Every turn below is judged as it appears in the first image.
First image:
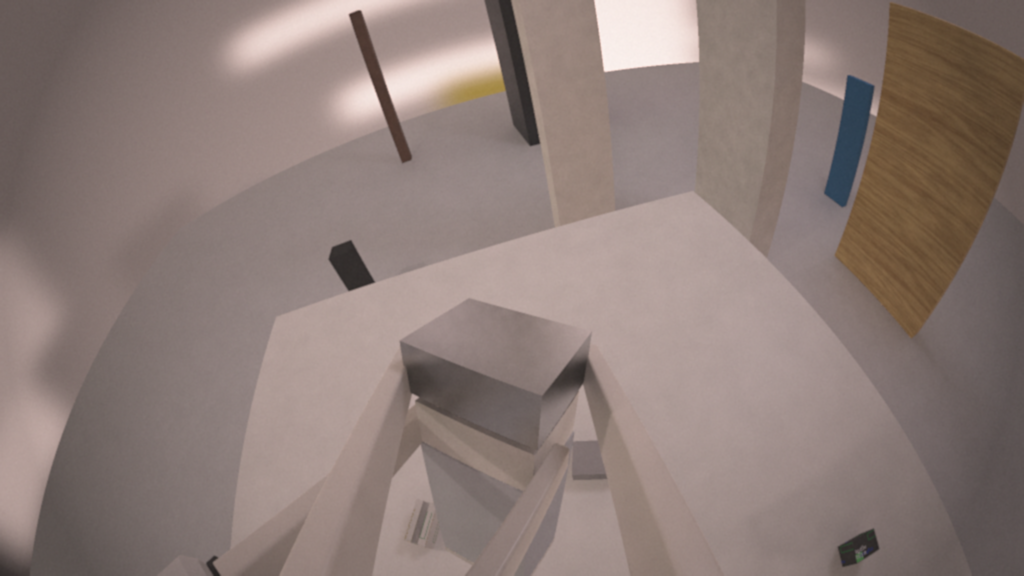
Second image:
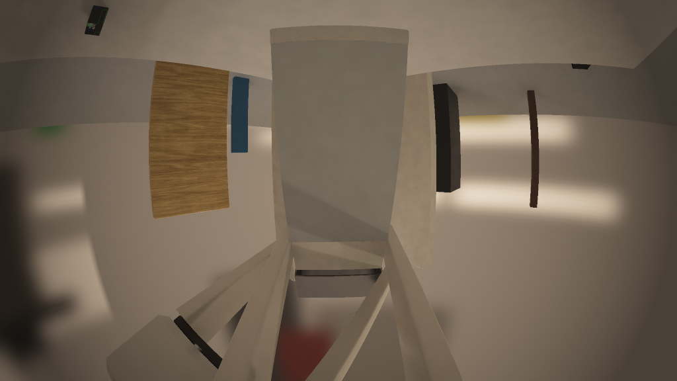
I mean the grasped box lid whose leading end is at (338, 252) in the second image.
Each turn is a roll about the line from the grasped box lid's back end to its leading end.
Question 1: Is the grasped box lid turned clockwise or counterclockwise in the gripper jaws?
clockwise
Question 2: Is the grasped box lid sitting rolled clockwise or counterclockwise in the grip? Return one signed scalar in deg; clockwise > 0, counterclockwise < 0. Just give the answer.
31.9
